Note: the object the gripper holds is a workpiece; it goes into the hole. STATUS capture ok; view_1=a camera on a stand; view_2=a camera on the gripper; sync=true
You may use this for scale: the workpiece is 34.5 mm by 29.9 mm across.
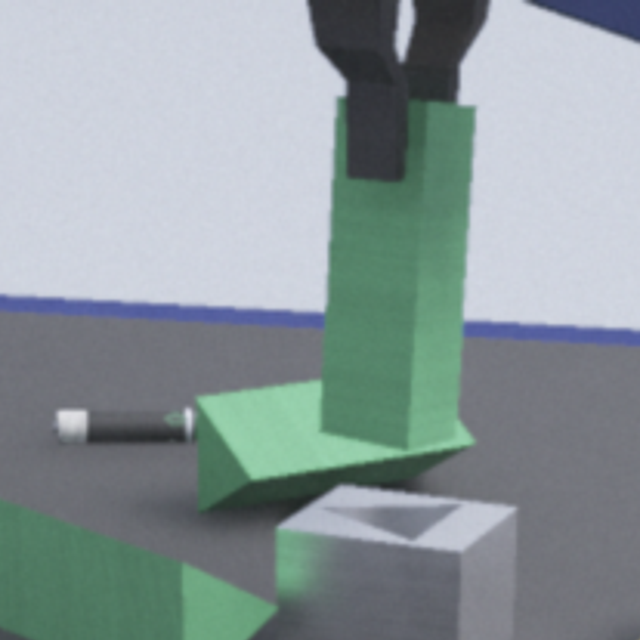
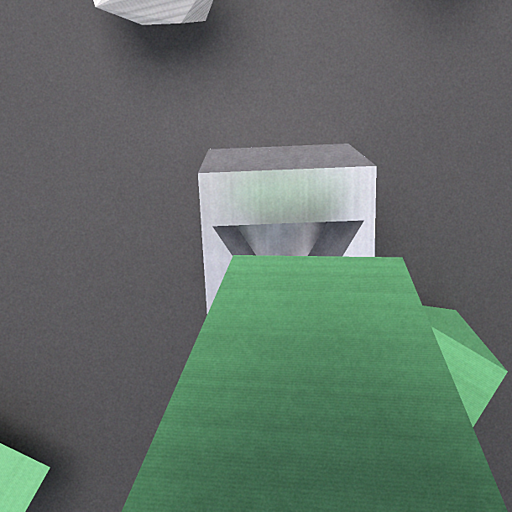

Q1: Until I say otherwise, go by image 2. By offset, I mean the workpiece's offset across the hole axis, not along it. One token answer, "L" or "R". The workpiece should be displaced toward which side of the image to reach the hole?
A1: L
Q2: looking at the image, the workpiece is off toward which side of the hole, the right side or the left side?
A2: the right side
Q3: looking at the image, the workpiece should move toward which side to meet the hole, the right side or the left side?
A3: the left side
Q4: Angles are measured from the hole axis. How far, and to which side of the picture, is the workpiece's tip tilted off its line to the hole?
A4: 7.7° to the right
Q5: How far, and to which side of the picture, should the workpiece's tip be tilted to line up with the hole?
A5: 7.7° to the left
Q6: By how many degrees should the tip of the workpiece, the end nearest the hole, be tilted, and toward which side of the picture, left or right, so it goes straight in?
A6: 7.7° to the left
